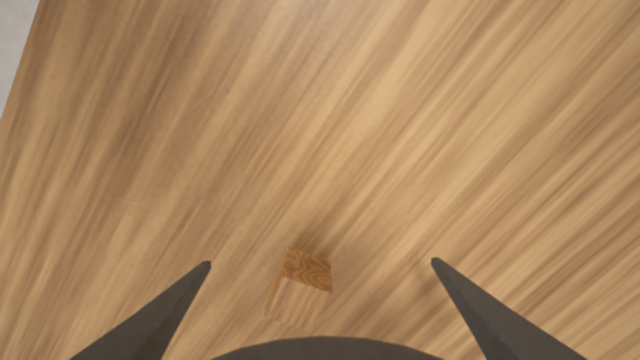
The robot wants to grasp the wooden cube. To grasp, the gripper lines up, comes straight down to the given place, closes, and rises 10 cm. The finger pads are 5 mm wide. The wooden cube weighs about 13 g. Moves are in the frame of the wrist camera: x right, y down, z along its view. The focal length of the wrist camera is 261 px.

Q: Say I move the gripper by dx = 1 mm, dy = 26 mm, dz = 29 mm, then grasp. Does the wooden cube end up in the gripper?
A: Yes
